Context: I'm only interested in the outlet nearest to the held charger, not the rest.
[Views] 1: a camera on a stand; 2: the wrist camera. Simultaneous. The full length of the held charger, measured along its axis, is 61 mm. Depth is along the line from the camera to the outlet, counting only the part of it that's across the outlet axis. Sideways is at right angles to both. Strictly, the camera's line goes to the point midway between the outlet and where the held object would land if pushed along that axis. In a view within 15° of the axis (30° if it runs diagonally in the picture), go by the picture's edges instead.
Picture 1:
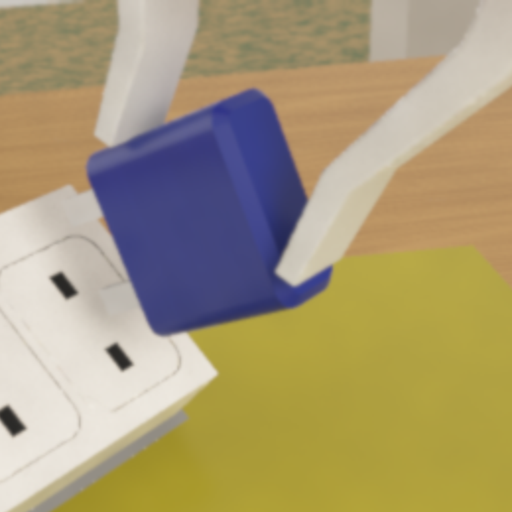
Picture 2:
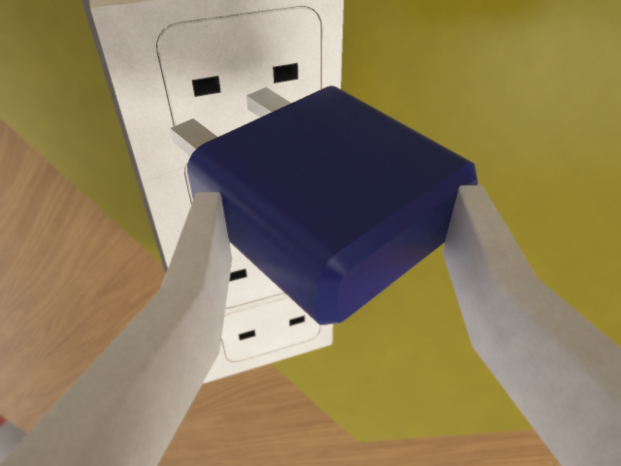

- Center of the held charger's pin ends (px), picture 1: (90, 256)
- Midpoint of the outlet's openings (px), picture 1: (91, 321)
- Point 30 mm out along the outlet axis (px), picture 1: (151, 251)
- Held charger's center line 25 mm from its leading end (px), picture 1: (161, 234)
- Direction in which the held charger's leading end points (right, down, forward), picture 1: [-0.67, 0.07, 0.73]
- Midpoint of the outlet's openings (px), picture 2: (246, 79)
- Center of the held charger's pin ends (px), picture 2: (220, 112)
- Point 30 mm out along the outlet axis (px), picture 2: (278, 137)
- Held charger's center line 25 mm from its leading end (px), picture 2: (285, 159)
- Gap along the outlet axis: 13.8 mm
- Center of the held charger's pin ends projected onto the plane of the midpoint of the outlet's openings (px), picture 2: (209, 87)
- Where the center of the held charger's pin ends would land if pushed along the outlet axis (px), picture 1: (64, 288)
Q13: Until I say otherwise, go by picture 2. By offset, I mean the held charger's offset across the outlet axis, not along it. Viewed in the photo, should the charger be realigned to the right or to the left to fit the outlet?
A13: Right
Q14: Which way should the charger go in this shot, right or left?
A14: It should go right.
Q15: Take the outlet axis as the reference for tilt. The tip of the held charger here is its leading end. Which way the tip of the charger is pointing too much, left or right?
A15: It points too much to the left.
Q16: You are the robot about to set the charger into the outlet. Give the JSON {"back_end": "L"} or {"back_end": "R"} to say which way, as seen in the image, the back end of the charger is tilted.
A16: {"back_end": "R"}
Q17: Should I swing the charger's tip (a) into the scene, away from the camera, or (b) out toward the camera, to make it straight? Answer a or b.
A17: a
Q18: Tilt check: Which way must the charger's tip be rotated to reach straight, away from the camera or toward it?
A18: The tip must be rotated 9.4° away from the camera.
